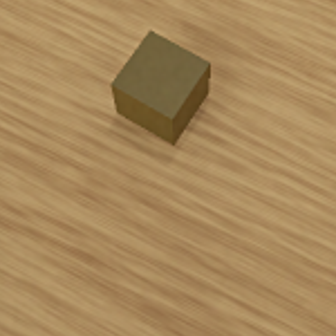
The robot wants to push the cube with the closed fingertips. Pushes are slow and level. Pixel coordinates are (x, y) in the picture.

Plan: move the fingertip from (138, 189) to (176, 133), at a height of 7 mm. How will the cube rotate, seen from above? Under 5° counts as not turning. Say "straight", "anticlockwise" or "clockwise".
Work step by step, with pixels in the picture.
In the picture, it goes mostly up.
The center of mass is at (162, 88). Projected to the push's height, it's at (162, 95).
The push's line passes right of the center of mass.
Pushing up, right of the center of mass, turns it counterclockwise.
Answer: anticlockwise
